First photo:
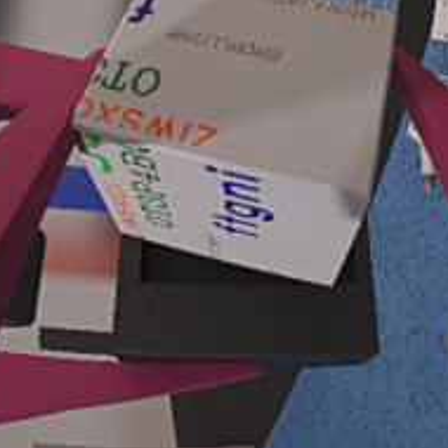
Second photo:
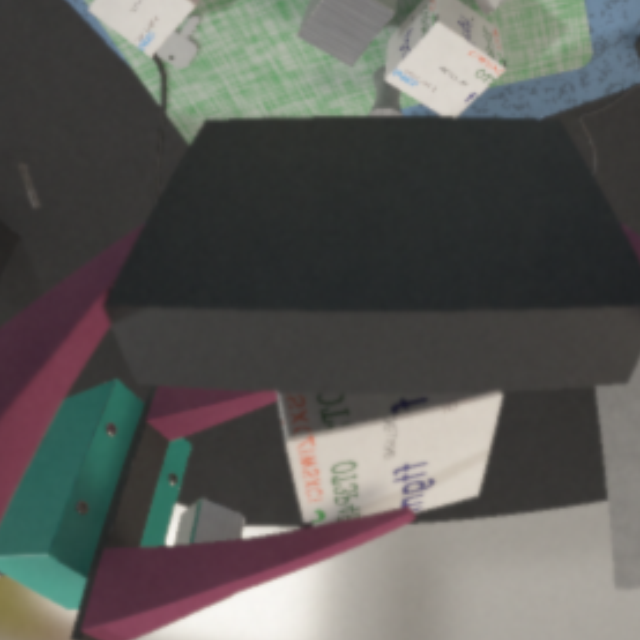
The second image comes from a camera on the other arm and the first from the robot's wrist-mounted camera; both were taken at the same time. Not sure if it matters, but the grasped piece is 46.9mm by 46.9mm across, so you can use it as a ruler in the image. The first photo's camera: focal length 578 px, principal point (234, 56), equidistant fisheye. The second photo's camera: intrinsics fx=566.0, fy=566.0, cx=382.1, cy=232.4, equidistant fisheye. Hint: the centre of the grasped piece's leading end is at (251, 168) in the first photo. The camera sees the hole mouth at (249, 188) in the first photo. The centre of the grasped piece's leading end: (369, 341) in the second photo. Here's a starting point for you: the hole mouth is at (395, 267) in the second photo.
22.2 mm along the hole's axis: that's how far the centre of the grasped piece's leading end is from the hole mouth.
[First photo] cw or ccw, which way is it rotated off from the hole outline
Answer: cw

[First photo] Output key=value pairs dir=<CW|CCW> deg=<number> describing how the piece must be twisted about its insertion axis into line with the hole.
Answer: dir=CCW deg=15

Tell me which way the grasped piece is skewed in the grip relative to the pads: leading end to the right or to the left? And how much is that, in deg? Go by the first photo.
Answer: 0°

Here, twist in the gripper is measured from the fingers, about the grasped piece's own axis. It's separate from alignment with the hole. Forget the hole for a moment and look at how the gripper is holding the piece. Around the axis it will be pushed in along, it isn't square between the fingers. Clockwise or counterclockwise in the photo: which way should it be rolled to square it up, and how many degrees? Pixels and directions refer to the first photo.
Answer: counterclockwise, 15 degrees

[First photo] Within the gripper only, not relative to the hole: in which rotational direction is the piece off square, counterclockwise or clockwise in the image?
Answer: Clockwise

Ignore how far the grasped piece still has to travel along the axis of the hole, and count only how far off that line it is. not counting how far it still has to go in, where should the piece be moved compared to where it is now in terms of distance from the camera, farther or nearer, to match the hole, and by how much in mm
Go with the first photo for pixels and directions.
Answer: farther, 6 mm

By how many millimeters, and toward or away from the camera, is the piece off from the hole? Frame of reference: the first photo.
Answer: 6 mm toward the camera.

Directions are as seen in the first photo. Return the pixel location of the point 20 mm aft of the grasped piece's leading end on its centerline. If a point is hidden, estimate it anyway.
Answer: (251, 121)

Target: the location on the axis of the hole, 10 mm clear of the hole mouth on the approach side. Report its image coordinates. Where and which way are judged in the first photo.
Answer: (251, 171)

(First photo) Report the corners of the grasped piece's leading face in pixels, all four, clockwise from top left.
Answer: (188, 71), (363, 108), (329, 283), (124, 230)

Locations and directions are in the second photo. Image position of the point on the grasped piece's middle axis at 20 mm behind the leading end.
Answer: (371, 396)

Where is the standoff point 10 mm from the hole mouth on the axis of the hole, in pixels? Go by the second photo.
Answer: (394, 302)

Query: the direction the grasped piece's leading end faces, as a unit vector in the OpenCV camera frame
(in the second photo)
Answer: [0.00, -0.83, -0.55]

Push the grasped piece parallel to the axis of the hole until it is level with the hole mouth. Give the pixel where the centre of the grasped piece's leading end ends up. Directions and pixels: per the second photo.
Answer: (368, 269)

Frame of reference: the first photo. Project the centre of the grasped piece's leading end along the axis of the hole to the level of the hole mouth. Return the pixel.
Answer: (247, 206)

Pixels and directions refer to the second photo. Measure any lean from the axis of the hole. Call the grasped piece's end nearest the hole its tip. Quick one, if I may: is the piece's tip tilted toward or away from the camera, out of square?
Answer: Away

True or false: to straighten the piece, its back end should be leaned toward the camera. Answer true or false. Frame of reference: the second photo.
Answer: false
